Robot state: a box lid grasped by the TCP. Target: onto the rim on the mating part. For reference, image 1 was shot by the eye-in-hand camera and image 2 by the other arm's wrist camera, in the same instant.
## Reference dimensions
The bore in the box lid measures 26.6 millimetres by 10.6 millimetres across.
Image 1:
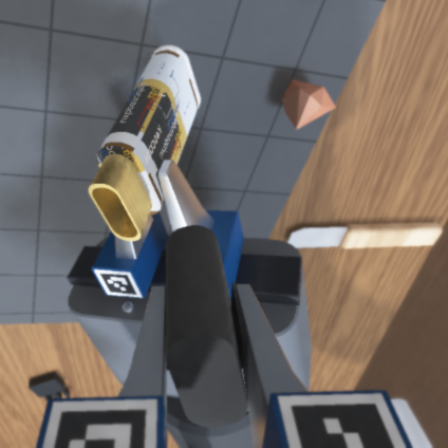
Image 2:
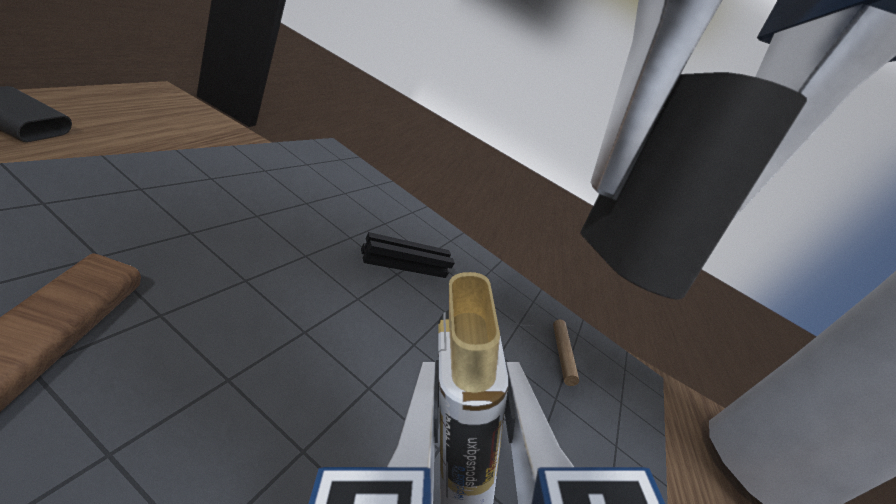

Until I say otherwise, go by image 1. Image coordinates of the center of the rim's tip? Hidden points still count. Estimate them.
(115, 214)
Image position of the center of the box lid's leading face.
(198, 268)
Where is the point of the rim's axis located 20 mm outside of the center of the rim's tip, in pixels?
(89, 270)
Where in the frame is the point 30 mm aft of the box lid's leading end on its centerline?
(207, 373)
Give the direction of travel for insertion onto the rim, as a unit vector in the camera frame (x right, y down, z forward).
[0.25, -0.70, 0.67]
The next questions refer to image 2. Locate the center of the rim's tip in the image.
(472, 306)
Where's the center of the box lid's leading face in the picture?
(625, 261)
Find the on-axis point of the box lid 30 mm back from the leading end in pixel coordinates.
(711, 103)
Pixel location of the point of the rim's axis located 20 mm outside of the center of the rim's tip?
(476, 227)
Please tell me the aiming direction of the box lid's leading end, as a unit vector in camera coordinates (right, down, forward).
[-0.32, 0.88, 0.35]
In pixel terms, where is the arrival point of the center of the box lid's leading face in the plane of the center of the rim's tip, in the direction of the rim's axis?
(608, 318)
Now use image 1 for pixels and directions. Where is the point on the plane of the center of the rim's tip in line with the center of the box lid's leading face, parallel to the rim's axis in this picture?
(210, 224)
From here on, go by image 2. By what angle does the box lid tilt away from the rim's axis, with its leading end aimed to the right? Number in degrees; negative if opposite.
-15
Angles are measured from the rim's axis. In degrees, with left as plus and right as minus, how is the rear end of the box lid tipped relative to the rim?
-15°
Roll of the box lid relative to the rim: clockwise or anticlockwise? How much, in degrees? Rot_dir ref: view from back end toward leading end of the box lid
Clockwise, 3 degrees
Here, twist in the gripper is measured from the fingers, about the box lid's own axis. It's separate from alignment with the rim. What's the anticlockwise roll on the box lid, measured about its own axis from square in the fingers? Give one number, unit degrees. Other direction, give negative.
12
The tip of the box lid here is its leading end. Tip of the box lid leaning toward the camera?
Yes
